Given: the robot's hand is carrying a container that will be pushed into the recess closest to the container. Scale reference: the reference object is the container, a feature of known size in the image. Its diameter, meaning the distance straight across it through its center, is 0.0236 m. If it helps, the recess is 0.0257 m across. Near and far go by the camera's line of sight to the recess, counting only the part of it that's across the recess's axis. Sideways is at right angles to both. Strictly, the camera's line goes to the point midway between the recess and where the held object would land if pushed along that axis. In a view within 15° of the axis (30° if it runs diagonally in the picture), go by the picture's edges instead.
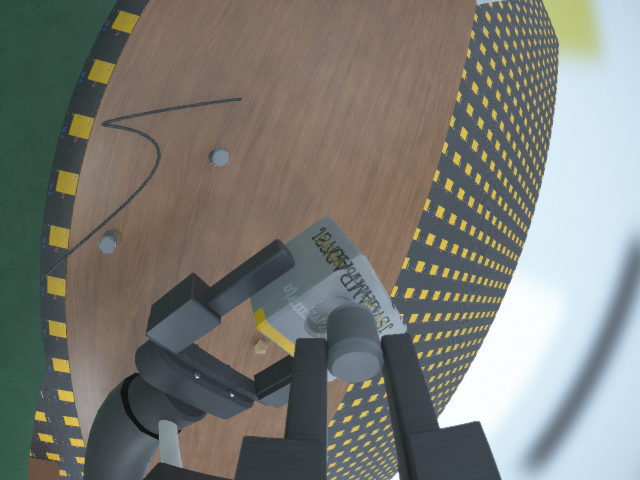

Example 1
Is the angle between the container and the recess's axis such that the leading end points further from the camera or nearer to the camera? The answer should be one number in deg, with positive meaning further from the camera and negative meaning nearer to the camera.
+13
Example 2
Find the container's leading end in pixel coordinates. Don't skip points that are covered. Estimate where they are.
[350, 319]
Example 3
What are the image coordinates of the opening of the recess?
[331, 318]
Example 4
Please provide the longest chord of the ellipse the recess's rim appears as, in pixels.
49 px
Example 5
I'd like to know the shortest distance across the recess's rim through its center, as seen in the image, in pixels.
32 px
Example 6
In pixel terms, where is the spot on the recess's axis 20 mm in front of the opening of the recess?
[345, 346]
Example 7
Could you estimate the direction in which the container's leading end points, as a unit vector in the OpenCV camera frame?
[0.02, -0.40, 0.92]
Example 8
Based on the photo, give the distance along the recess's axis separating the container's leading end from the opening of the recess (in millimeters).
8.6 mm
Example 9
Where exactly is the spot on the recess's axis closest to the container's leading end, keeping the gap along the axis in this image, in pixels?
[337, 330]
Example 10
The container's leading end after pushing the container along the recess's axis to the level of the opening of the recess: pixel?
[344, 308]
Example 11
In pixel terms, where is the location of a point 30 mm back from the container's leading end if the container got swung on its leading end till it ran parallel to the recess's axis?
[378, 364]
